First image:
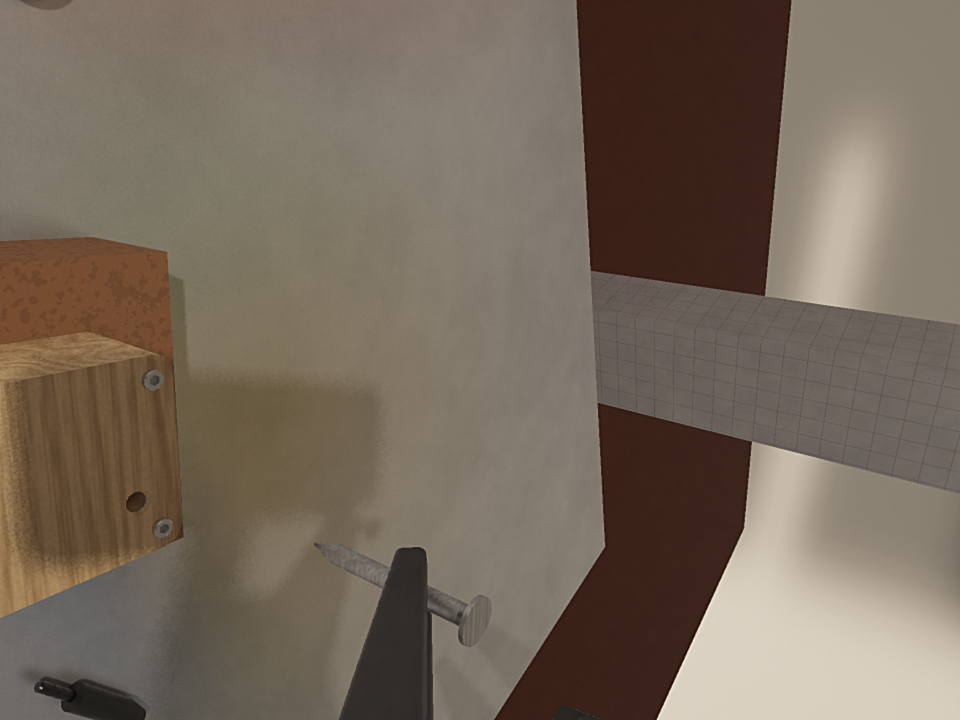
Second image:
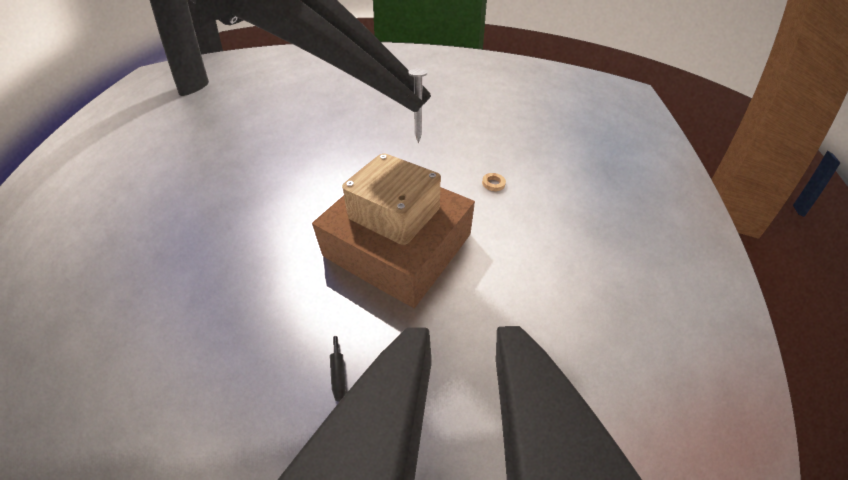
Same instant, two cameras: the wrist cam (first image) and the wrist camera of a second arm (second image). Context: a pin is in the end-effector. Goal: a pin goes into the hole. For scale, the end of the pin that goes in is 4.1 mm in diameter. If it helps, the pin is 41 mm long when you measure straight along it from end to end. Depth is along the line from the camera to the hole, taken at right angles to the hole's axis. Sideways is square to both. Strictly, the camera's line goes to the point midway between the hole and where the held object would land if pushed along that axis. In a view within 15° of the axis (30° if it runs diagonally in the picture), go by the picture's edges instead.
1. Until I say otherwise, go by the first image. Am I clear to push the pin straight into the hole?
Not yet. Move the pin 8.9 mm down in the image and 8.7 mm towards the camera. Then push it straight in.
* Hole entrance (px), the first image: (138, 503)
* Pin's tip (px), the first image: (314, 543)
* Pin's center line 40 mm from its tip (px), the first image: (472, 619)
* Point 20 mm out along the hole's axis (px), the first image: (191, 532)
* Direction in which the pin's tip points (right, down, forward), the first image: [-0.82, -0.20, 0.53]
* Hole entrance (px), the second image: (402, 196)
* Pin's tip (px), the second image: (418, 142)
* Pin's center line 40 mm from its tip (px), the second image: (418, 73)
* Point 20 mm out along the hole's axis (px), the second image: (400, 171)
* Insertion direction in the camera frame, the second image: [-0.02, 0.66, 0.75]
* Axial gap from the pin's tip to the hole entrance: 43.8 mm
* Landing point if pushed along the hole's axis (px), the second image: (419, 203)
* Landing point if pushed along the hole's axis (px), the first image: (187, 482)
